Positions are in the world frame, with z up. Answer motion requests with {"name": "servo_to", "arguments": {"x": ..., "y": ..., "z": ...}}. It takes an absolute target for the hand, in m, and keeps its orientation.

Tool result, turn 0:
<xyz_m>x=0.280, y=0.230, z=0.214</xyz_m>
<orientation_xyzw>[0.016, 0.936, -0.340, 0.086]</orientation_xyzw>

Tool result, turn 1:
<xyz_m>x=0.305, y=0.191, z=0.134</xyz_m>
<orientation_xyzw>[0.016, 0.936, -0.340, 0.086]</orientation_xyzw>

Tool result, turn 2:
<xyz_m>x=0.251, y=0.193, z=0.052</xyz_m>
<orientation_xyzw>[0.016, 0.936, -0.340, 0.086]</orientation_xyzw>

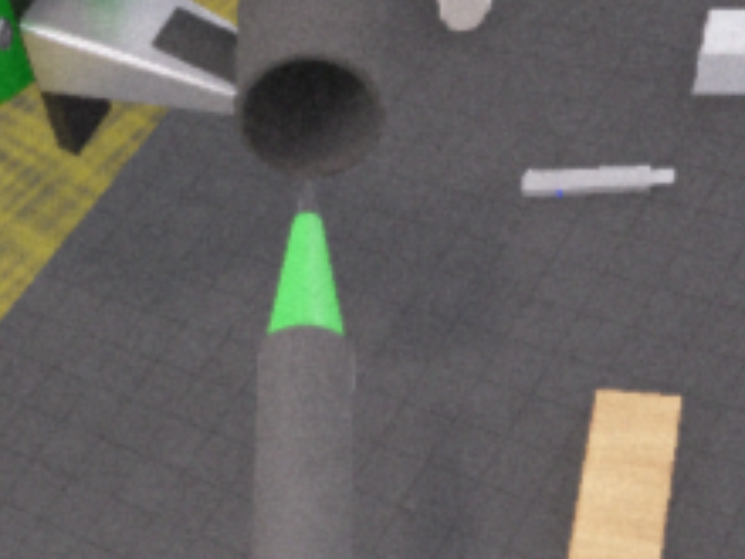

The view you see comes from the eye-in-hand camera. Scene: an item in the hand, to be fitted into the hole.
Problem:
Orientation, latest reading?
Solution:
[0.016, 0.936, -0.340, 0.086]

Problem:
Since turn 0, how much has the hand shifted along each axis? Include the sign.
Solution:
x=-0.029, y=-0.037, z=-0.162
